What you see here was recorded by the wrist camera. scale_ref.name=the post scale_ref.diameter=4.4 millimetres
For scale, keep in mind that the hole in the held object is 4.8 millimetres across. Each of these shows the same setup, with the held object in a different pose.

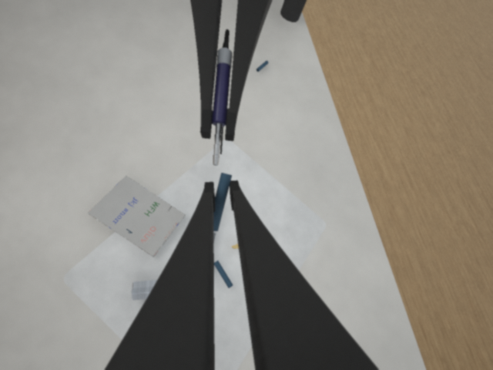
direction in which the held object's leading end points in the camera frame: [0.25, -0.97, -0.01]
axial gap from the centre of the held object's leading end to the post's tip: 4.9 mm

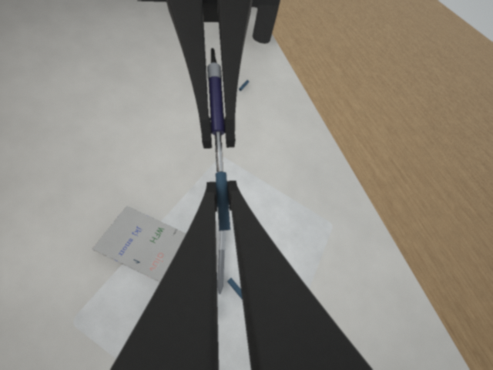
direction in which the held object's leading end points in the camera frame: [-0.09, -0.98, 0.18]
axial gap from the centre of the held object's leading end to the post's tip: 0.7 mm

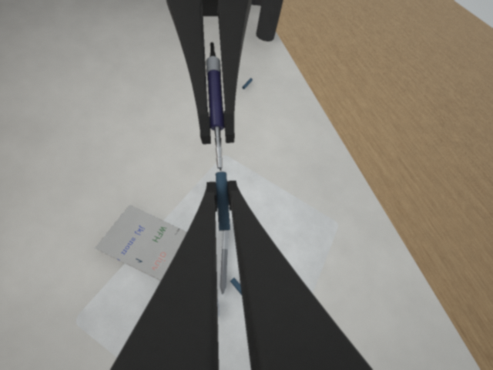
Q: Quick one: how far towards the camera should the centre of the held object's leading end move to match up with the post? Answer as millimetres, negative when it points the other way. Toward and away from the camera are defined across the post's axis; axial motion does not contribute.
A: 4.7
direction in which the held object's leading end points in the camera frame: [-0.08, -0.98, 0.19]
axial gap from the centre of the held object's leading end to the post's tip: 2.0 mm

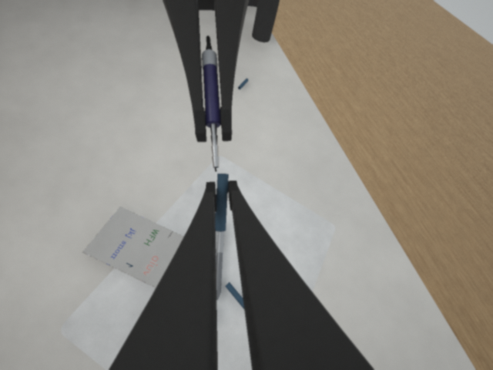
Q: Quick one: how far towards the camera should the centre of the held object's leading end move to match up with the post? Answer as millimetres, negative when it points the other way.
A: 10.1
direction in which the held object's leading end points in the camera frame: [0.06, -0.99, -0.09]
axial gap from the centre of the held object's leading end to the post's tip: 1.2 mm

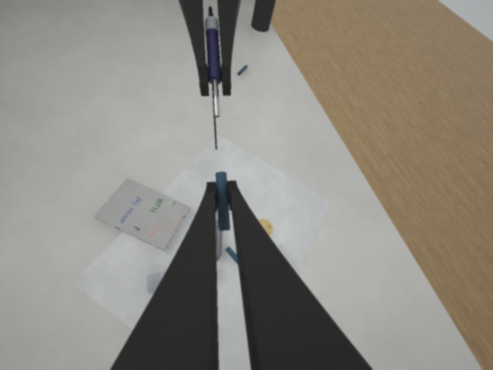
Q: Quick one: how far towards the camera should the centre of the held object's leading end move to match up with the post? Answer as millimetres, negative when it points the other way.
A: 0.0
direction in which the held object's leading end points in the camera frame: [-0.08, -0.98, 0.19]
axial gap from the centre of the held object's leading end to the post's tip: 39.2 mm

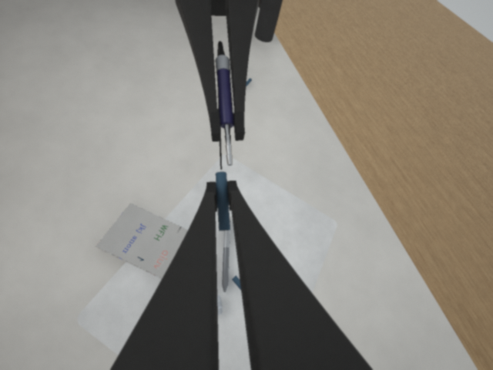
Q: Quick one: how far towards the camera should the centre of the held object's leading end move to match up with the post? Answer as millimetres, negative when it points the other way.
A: 3.6
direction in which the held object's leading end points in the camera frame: [-0.08, -0.98, 0.19]
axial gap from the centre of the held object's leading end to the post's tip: 3.8 mm

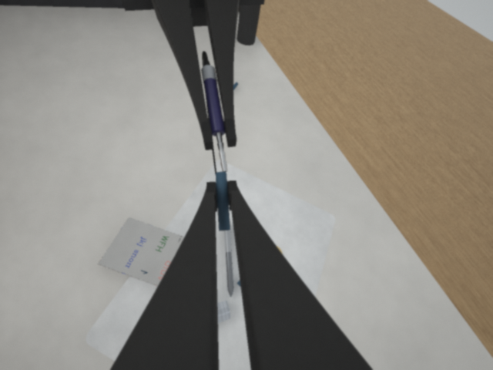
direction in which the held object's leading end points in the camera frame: [-0.08, -0.98, 0.19]
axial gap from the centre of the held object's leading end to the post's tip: 0.5 mm
